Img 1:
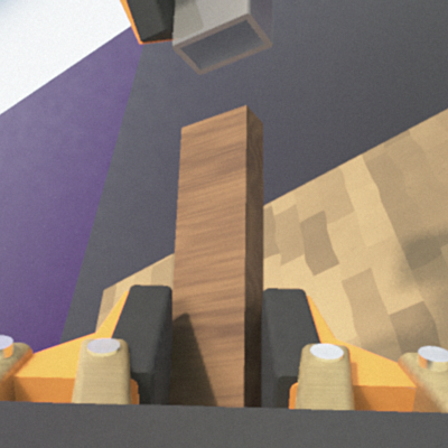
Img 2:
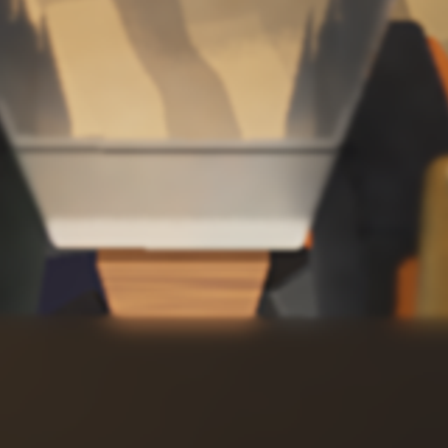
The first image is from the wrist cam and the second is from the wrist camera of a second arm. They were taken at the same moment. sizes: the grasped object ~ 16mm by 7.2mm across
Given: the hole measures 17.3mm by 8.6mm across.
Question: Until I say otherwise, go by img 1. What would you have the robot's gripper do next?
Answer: It's lined up and straight, so guide it straight in.
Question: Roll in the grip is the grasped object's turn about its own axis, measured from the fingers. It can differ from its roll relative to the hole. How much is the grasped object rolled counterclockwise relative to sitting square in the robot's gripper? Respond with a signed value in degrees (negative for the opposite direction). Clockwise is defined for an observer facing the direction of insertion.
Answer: +32
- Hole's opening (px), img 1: (222, 46)
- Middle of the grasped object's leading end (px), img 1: (222, 125)
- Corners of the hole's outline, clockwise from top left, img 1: (180, 48), (246, 19), (265, 44), (200, 70)
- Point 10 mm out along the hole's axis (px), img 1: (221, 82)
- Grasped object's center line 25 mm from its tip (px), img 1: (219, 231)
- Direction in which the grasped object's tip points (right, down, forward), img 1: [0.03, -0.93, 0.37]
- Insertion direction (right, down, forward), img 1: [0.03, -0.93, 0.37]
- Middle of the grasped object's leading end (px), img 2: (182, 224)
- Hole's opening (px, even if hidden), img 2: (178, 176)
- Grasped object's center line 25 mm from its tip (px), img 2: (183, 270)
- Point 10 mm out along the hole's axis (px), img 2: (178, 202)
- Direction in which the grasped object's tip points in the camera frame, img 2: [-0.02, -0.34, -0.94]
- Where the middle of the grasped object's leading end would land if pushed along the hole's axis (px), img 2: (182, 172)
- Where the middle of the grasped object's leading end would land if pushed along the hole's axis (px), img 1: (224, 46)
